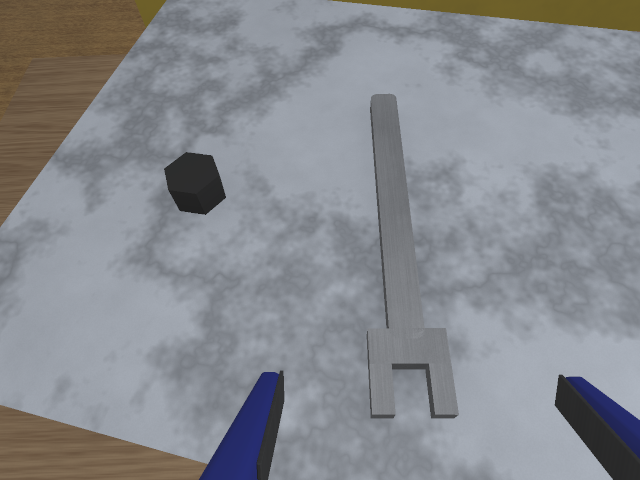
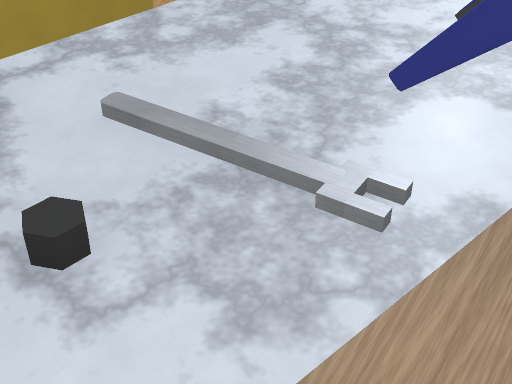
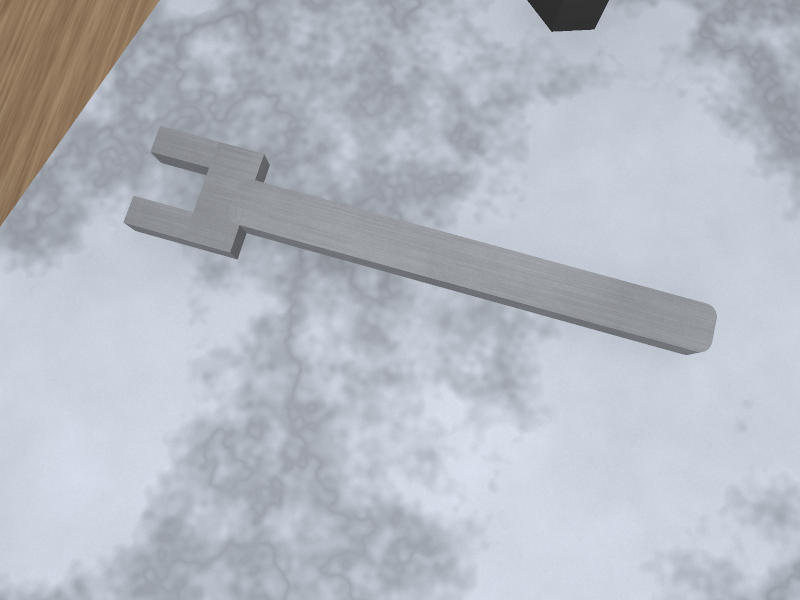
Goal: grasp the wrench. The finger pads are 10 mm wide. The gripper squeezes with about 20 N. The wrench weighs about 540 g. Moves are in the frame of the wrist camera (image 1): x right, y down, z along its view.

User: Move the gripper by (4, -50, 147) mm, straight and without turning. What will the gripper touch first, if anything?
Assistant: Nothing

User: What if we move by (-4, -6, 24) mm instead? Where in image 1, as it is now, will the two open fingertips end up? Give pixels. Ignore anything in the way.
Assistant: (279, 344) and (507, 346)

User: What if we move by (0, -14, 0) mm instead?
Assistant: (284, 337) and (556, 340)

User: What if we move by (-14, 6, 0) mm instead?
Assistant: (236, 404) and (506, 409)

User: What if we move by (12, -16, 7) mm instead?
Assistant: (323, 325) and (582, 328)

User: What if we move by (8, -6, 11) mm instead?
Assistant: (311, 354) and (562, 357)

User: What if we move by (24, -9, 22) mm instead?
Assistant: (357, 339) and (591, 342)

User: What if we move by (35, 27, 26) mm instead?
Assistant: (387, 436) and (616, 441)
